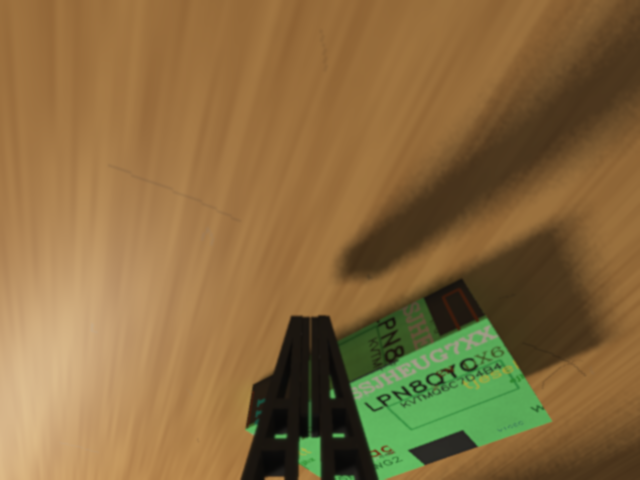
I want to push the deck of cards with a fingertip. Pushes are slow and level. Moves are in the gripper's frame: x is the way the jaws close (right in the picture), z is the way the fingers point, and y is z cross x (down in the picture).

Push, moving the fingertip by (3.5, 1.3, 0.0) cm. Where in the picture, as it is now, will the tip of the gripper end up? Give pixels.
(423, 356)

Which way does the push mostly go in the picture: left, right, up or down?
right

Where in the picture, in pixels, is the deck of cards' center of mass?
(394, 401)

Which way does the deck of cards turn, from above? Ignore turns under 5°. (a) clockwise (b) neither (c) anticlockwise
a

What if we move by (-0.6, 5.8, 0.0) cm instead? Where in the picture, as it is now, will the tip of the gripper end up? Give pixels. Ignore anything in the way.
(295, 435)
